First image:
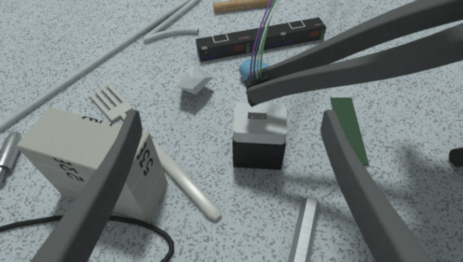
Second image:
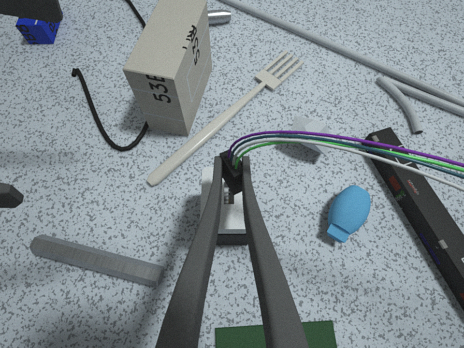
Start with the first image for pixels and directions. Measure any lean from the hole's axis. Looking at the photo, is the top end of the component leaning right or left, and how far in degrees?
Left, 6.2°

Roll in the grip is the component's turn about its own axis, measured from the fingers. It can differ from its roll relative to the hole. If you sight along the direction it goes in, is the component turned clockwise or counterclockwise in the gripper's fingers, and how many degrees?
Counterclockwise, 28.4 degrees

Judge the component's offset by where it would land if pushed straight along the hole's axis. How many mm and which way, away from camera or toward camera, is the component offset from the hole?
1 mm away from the camera.

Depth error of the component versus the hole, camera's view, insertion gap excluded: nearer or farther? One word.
farther

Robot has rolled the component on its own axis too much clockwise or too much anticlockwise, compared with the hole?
anticlockwise

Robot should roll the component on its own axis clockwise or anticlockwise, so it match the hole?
clockwise
